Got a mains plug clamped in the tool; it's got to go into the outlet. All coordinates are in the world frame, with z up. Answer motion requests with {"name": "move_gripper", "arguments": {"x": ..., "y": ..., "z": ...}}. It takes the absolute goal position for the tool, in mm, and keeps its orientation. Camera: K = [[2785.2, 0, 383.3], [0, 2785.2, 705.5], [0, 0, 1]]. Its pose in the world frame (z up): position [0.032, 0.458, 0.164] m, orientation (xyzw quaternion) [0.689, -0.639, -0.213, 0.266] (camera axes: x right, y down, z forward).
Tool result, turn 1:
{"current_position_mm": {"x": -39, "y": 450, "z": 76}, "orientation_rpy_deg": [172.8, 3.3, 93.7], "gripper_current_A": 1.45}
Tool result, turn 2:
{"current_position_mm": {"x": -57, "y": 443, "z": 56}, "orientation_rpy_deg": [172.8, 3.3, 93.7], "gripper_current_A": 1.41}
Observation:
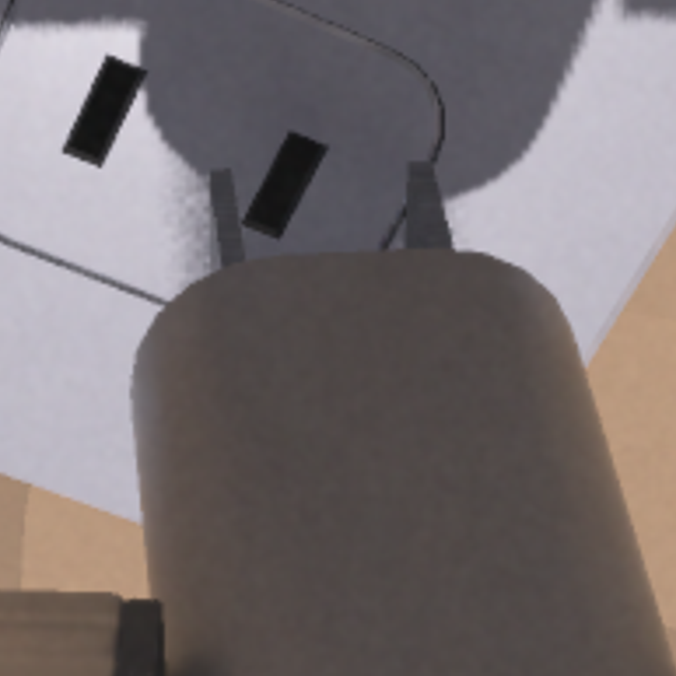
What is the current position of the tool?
{"x": -57, "y": 443, "z": 56}
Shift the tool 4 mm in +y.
{"name": "move_gripper", "arguments": {"x": -57, "y": 447, "z": 56}}
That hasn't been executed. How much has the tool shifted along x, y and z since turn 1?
{"x": -18, "y": -7, "z": -20}
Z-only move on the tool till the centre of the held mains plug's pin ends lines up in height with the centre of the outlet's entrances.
{"name": "move_gripper", "arguments": {"x": -57, "y": 443, "z": 52}}
